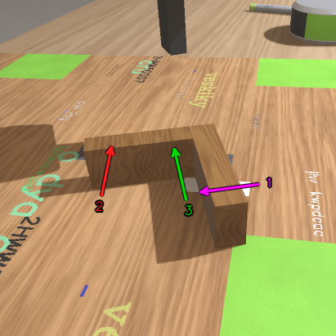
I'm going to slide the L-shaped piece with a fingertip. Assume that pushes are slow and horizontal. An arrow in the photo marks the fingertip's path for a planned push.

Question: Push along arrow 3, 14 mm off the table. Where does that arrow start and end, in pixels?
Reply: From [186, 199] to [174, 149]

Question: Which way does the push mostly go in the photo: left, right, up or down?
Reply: up

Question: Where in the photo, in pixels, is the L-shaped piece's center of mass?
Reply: [180, 169]

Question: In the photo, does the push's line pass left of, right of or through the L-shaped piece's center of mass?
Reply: Through it

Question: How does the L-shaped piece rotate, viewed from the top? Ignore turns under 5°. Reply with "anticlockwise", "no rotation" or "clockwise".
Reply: no rotation
